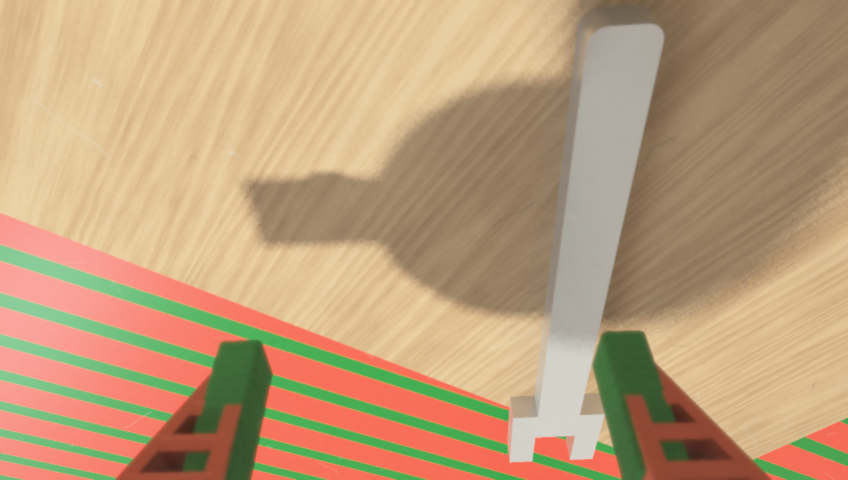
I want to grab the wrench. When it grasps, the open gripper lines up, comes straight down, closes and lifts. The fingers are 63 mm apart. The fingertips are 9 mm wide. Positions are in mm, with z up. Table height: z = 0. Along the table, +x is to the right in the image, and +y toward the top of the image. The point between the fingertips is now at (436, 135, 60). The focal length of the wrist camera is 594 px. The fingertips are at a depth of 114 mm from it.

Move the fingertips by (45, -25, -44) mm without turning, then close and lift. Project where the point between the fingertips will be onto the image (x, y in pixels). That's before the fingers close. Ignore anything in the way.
(589, 271)

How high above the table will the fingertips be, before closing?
16 mm

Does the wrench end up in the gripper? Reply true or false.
false
